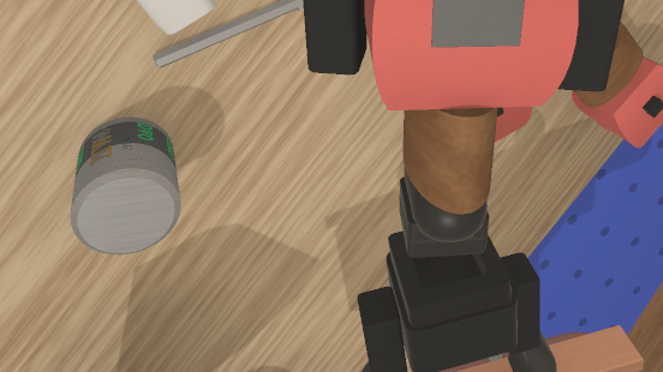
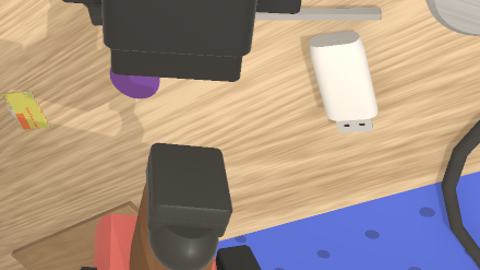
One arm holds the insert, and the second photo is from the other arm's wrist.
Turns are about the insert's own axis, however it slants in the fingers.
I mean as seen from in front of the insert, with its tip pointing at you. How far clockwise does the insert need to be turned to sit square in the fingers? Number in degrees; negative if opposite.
-13
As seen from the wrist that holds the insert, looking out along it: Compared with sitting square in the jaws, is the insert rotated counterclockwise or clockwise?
Counterclockwise
